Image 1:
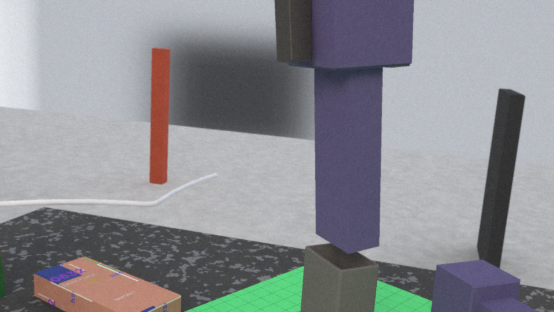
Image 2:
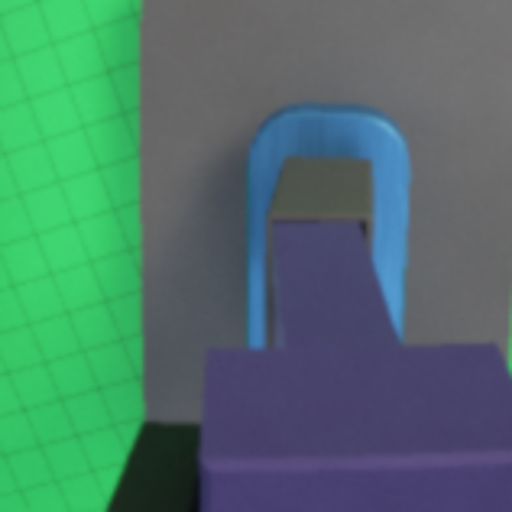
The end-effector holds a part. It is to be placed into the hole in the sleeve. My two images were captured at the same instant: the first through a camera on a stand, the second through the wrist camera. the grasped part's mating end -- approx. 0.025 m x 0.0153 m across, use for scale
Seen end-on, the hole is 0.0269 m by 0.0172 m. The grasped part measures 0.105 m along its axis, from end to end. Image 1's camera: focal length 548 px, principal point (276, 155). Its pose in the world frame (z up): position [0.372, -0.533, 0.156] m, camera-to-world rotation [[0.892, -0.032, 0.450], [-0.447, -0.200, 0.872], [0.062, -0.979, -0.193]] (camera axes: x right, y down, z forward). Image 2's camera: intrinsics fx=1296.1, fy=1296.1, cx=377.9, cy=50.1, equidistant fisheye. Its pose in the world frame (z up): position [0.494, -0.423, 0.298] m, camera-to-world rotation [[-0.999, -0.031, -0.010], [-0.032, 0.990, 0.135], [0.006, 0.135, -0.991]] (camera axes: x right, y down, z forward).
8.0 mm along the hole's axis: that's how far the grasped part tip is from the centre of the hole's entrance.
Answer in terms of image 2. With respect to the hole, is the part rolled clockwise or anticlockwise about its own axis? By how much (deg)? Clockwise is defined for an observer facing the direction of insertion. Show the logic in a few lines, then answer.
Across its tip, its midline runs from (273, 289) to (358, 288)
Matched to the hole, that would run from (273, 289) to (358, 289)
So it's rolled about 1° anticlockwise
Final answer: 1° anticlockwise

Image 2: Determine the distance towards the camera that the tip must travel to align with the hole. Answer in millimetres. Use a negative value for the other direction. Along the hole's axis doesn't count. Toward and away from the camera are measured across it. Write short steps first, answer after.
Image 2: tip at (315, 289), hole at (317, 291)
Image 1: tip at (346, 239), hole at (340, 255)
Let g be the gap along the axis, d the offset away from image 2's camera, and s the offset to the right in image 2
s ≈ -0.4 mm
In image 2 it looks -0.2 mm out along the axis: 0.32 g + 0.95 d = -0.2
In image 1 it looks 6.6 mm out along the axis: 0.94 g + 0.31 d - 0.17 s = 6.6
Solving: g = 7.9 mm, d = -2.9 mm
Final answer: -2.9

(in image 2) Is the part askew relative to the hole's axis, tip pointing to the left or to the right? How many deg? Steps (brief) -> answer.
Tip at (315, 289)
50 mm back along its center line: (336, 400)
If it were straight, that would be at (301, 399)
The difference has a component of 34.6 px to the right
At about 7.07 px/mm, that's 34.6 / 7.07 = 4.9 mm
Its back end leans asin(4.9 / 50) = 6° that way, so its tip points to the left
Final answer: 6° left
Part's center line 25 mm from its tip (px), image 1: (346, 183)
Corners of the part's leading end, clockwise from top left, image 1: (315, 233), (344, 227), (379, 246), (348, 254)
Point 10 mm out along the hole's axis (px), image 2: (315, 308)
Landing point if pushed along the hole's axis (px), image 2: (317, 275)
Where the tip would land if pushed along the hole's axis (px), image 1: (344, 257)
